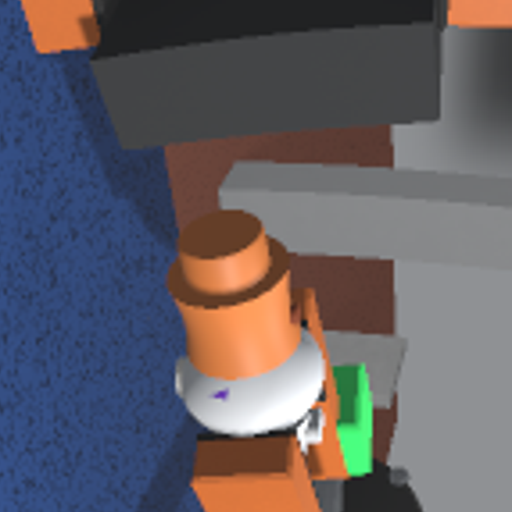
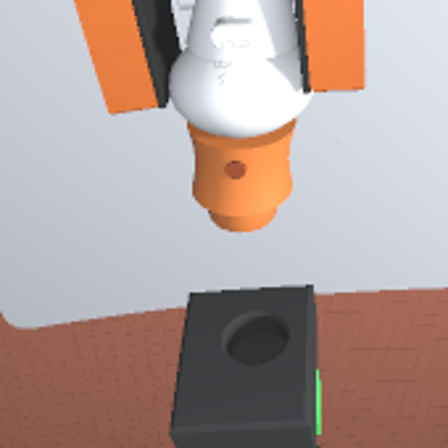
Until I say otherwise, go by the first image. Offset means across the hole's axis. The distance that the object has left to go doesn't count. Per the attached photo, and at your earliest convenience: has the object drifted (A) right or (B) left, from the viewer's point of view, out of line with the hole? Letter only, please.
B
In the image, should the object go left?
No
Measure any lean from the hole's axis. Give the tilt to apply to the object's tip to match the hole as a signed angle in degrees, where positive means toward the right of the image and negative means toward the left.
-4°
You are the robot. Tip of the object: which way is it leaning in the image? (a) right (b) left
a
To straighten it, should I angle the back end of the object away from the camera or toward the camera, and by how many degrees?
Away from the camera, 6 degrees
